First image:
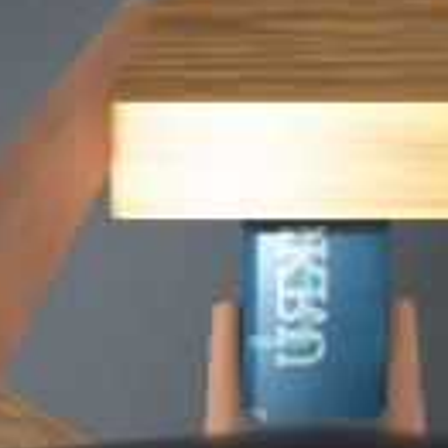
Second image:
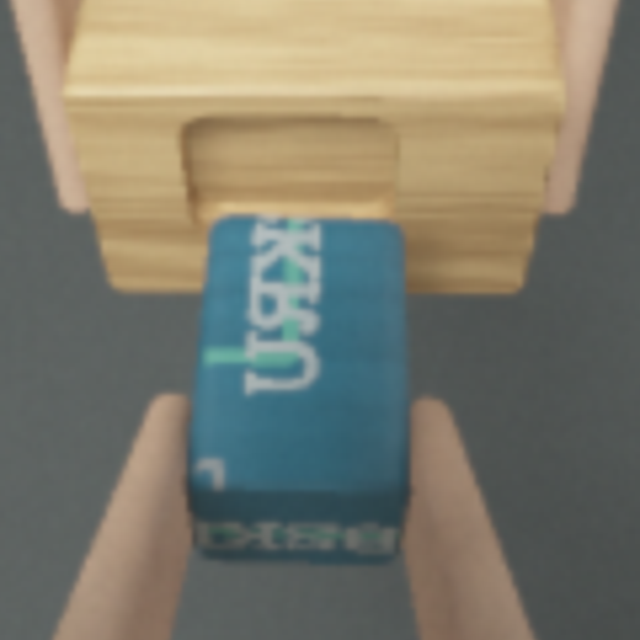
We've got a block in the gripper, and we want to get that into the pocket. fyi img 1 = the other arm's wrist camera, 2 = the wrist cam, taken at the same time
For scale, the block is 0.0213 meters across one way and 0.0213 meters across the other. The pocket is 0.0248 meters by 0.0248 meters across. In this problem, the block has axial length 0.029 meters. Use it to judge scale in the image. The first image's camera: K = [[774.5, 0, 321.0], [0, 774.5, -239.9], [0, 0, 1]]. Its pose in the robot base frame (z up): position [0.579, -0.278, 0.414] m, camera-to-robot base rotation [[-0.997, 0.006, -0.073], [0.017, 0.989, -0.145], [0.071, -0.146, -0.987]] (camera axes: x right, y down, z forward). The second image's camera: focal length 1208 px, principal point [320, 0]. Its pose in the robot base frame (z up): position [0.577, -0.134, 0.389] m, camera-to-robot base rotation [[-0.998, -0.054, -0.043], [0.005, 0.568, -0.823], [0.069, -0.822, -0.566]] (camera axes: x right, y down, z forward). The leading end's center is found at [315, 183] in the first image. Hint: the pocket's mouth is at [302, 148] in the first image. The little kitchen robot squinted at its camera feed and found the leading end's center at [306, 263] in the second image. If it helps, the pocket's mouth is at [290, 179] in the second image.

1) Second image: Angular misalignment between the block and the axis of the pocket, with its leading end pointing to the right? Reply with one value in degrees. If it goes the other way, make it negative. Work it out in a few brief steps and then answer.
Leading end at [306, 263]
20 mm back along its center line: [300, 434]
If it were straight, that would be at [302, 435]
The difference has a component of 2.2 px to the left
At about 9.69 px/mm, that's 2.2 / 9.69 = 0.2 mm
Its back end leans asin(0.2 / 20) = 1° that way, so its leading end points to the right
=> 1
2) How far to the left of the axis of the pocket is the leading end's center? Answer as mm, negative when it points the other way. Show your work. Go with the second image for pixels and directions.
Leading end at [306, 263], pocket at [290, 179]
Gap along the axis ≈ 8.4 mm
Pushed straight in, it lands at [307, 201]
Its miss has a component of 17.4 px to the right
Scale that way ≈ 8.49 px/mm
Offset = 17.4 / 8.49 = 2.0 mm
=> -2.0
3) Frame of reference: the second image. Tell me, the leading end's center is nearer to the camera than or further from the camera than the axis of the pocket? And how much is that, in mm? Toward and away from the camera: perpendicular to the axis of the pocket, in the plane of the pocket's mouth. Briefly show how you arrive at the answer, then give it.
The second image: leading end at [306, 263], pocket at [290, 179]
The first image: leading end at [315, 183], pocket at [302, 148]
Let g be the gap along the axis, d the offset away from the second image's camera, and s the offset to the right in the second image
s ≈ 2.0 mm
In the second image it looks 9.4 mm out along the axis: 0.83 g + 0.56 d = 9.4
In the first image it looks 4.9 mm out along the axis: 0.85 g - 0.52 d = 4.9
Solving: g = 8.4 mm, d = 4.3 mm
=> further, 4.3 mm
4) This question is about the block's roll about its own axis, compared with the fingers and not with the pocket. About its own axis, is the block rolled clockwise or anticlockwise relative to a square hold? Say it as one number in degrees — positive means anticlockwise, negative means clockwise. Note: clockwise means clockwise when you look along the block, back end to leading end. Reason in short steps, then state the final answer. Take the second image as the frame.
Across its leading end, its midline runs from [219, 260] to [393, 266]
Square in the fingers, that would run from [219, 260] to [393, 266]
So it's rolled about 0°
=> 0
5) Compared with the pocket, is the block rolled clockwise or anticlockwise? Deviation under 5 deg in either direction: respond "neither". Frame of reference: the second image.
neither
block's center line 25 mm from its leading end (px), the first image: [313, 334]
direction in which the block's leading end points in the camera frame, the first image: [0.01, -1.00, -0.08]
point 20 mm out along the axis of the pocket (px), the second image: [285, 339]
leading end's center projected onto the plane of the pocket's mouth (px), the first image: [315, 131]
